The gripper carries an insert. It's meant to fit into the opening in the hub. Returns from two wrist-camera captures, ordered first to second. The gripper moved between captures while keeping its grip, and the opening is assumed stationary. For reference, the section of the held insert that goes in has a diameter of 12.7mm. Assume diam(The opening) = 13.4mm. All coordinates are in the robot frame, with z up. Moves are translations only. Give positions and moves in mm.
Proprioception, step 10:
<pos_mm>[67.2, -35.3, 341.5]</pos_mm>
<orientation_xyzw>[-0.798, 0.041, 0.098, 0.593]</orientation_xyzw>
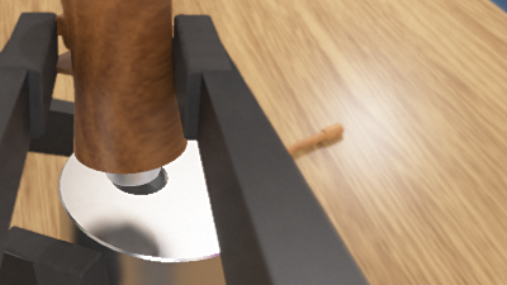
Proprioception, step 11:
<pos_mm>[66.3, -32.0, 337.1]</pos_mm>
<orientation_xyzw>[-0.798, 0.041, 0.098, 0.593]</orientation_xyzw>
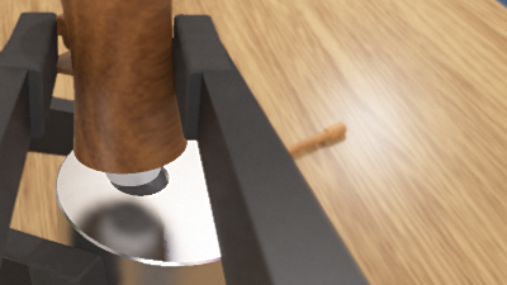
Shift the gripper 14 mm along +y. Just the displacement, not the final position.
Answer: [0.0, 14.0, 0.0]
